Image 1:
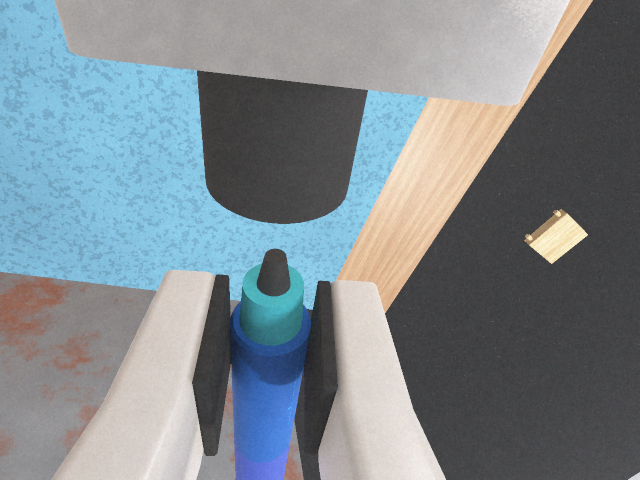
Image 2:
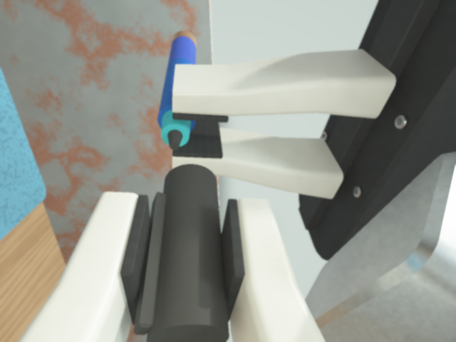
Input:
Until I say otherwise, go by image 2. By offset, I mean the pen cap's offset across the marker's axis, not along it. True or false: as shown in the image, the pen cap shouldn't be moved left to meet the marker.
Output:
False
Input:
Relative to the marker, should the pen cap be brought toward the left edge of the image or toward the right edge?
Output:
It should be brought toward the left edge.
